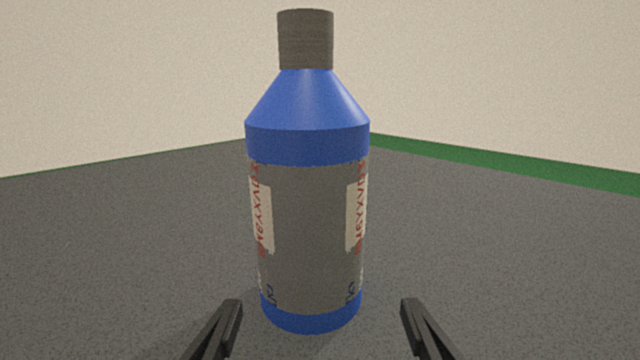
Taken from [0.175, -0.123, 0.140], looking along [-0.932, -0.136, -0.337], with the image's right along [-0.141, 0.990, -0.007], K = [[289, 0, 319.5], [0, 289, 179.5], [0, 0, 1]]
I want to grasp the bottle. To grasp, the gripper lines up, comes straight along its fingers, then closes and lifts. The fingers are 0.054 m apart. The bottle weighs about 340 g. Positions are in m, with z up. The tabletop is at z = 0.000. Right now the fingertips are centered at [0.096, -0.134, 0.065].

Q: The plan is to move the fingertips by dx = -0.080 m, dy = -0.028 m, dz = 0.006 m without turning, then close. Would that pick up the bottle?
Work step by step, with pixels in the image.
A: Open fingertips: [248, 196] and [337, 195]
Their height above the table: 0.071 m
Way in: a finger hits the bottle at [341, 214].
Answer: No

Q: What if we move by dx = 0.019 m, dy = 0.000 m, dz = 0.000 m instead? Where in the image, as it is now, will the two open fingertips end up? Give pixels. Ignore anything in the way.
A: [217, 355] and [407, 354]

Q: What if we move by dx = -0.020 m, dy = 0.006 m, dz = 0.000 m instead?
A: [276, 271] and [409, 270]

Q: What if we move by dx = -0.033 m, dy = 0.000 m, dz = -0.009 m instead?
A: [273, 268] and [389, 268]

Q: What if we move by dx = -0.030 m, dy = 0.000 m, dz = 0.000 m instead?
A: [269, 255] and [391, 254]

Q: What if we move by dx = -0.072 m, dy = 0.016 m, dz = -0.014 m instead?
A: [318, 236] and [411, 236]
